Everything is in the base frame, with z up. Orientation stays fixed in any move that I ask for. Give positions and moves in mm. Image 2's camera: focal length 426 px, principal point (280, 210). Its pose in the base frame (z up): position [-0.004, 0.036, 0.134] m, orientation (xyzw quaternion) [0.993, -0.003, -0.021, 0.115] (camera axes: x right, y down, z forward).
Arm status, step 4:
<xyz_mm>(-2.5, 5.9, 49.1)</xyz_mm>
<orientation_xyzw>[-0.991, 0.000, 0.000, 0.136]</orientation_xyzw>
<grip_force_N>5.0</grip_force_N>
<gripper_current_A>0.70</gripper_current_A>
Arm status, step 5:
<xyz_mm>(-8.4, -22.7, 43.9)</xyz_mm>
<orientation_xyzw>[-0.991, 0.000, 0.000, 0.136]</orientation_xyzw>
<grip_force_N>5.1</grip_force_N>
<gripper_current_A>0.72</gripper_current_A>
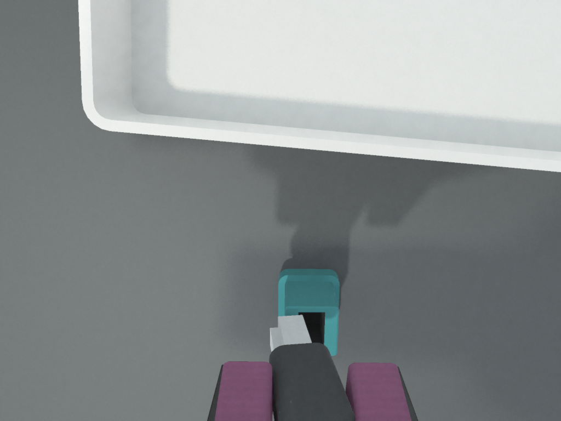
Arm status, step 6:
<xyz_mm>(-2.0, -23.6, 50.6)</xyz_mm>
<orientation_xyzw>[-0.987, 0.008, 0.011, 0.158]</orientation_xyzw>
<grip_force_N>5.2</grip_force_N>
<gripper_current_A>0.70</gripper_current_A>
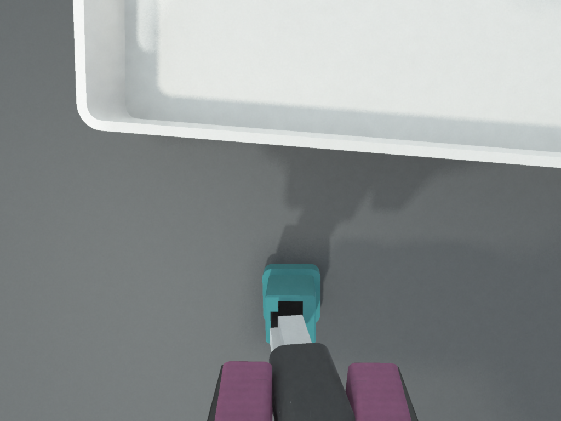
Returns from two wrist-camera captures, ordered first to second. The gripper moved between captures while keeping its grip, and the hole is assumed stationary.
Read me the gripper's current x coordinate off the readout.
-2.0
